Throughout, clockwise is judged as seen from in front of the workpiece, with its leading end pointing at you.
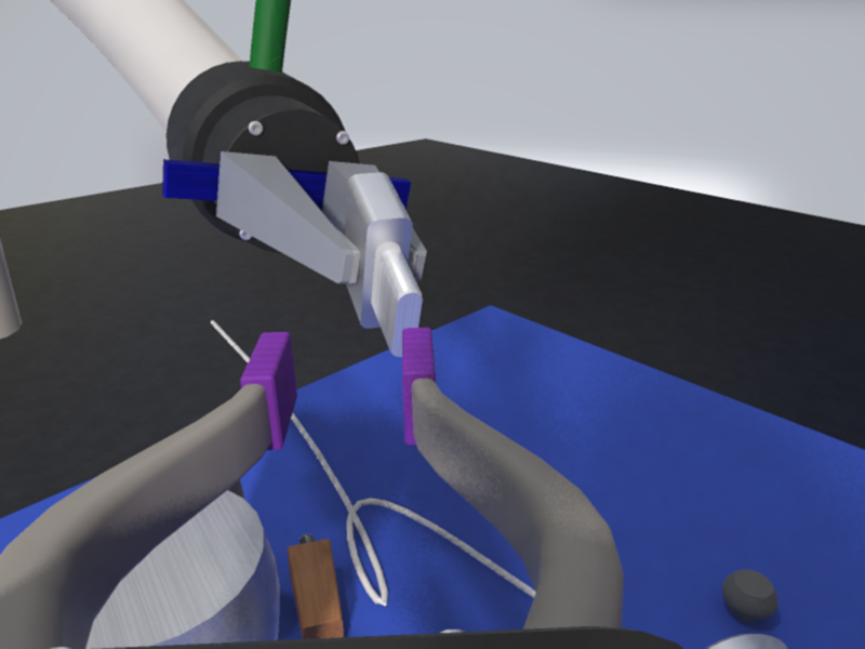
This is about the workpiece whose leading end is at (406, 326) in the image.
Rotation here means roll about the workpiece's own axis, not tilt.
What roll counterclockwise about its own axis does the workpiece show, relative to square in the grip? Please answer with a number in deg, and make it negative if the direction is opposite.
12

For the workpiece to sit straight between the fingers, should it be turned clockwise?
yes
